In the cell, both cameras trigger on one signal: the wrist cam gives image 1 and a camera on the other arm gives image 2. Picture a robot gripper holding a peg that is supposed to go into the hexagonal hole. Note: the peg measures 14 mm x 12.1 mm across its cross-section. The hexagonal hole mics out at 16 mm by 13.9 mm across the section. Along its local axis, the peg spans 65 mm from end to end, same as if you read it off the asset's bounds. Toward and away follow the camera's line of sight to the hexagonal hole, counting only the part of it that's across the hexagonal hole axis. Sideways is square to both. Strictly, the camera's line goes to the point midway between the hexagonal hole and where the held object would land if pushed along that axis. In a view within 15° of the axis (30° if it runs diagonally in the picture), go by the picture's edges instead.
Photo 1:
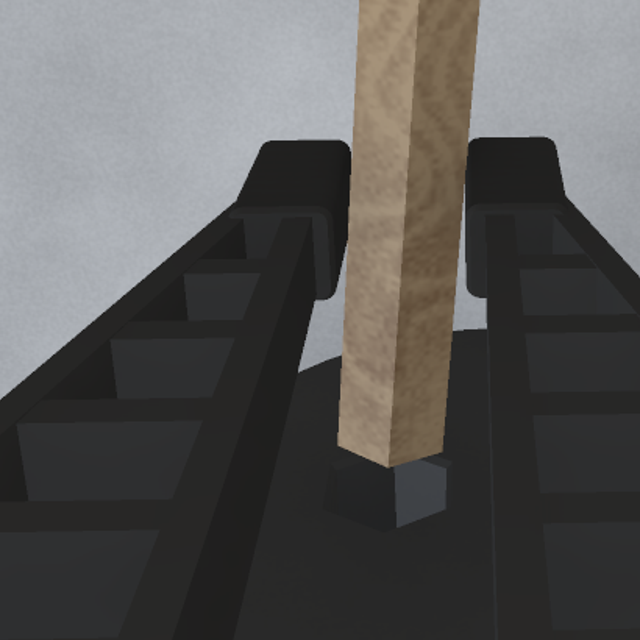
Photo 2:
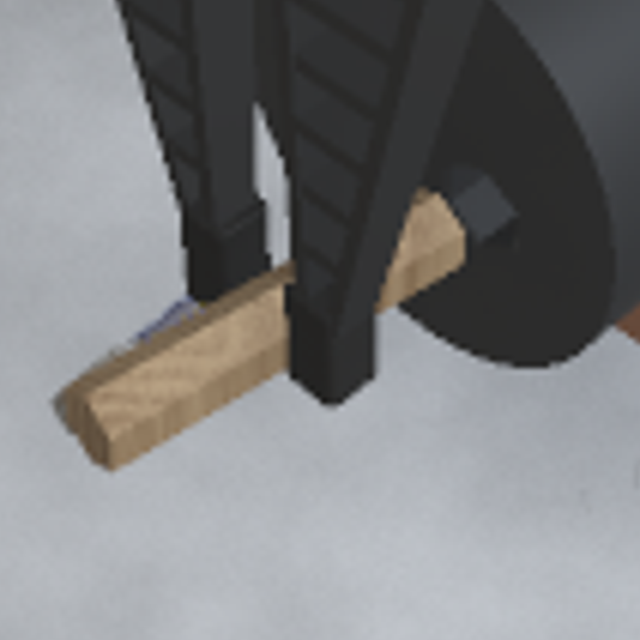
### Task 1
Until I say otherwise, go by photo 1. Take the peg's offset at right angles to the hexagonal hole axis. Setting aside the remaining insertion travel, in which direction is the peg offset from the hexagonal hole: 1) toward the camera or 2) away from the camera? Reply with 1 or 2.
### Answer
1

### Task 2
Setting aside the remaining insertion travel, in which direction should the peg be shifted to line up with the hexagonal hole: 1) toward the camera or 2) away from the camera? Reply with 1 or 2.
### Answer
2

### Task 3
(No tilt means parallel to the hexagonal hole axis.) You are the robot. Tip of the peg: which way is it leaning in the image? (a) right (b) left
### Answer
b

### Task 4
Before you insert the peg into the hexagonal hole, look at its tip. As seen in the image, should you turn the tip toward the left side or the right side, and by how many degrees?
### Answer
The right side, 5 degrees

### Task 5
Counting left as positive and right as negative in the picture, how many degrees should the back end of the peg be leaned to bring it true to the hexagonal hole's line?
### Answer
5°

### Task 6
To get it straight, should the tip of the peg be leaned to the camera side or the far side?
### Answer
Lean it 2° to the camera side.

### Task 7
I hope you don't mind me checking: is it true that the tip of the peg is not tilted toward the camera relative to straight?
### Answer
Yes
